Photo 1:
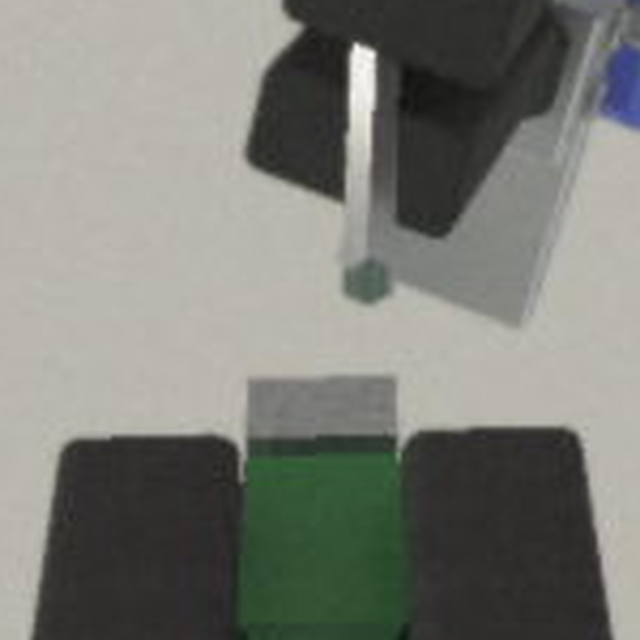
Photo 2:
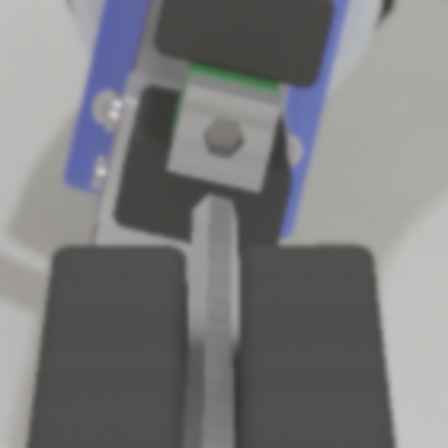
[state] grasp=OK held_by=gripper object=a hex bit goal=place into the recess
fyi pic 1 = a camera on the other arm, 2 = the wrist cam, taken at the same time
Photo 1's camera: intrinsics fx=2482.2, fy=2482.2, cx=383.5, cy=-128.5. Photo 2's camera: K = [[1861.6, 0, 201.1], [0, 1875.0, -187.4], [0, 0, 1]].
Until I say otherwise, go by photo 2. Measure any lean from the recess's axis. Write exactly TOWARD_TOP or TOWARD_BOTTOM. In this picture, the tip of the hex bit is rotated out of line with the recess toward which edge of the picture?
TOWARD_TOP
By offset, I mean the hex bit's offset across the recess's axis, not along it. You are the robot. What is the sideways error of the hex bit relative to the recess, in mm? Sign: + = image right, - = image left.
-0.8 mm
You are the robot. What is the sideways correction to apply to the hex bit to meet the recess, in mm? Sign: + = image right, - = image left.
+0.8 mm
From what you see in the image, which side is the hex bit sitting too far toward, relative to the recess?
The left
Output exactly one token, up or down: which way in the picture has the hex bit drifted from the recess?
down
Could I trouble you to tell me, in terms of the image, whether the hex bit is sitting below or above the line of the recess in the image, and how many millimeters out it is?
Below, 3.0 mm
